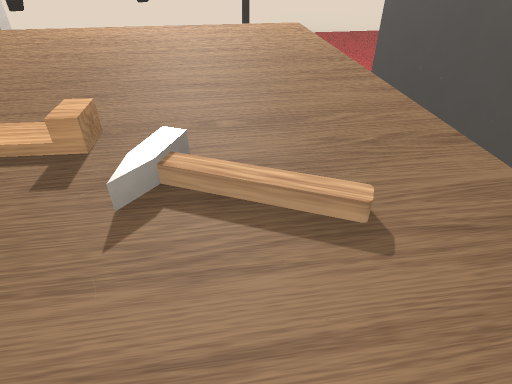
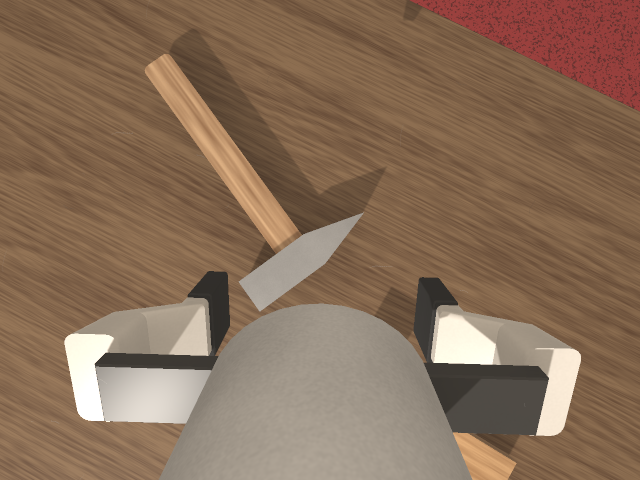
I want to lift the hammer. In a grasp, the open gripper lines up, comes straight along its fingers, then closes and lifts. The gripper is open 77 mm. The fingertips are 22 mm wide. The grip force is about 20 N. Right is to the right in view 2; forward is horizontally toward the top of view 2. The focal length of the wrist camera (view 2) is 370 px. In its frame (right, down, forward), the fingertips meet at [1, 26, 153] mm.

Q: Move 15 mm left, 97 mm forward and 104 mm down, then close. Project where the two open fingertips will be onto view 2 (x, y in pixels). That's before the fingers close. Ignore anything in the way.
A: [247, 148] and [355, 151]

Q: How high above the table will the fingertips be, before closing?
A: 34 mm

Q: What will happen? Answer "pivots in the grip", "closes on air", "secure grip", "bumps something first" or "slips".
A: closes on air

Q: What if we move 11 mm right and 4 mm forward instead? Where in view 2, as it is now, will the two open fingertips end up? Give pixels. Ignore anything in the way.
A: [255, 289] and [441, 294]

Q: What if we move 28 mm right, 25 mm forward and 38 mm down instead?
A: [301, 245] and [450, 249]

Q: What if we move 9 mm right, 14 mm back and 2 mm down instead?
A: [251, 333] and [436, 339]

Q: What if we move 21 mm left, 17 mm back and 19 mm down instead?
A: [193, 333] and [359, 338]

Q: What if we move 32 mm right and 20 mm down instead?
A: [309, 295] and [475, 300]

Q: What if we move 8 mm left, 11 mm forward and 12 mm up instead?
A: [201, 273] and [402, 279]

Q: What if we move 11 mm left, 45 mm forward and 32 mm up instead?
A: [174, 174] and [403, 180]
